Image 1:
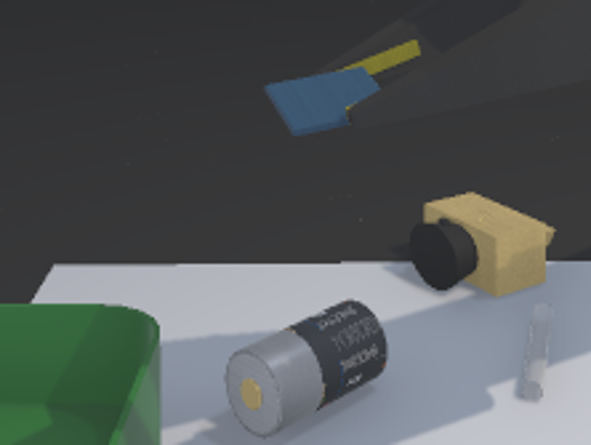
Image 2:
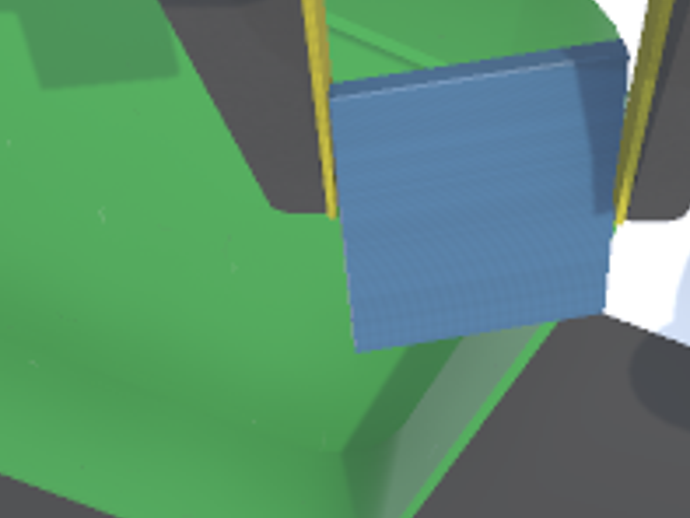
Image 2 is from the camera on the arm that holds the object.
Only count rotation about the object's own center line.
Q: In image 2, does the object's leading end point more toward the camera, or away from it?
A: away
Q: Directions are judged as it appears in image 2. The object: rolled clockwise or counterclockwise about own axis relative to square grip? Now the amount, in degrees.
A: 13 deg counterclockwise
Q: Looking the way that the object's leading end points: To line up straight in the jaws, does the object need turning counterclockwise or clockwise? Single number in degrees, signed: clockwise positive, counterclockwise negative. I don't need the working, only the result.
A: 13
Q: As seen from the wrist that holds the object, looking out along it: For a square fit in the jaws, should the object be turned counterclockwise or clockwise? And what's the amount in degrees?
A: 13 deg clockwise
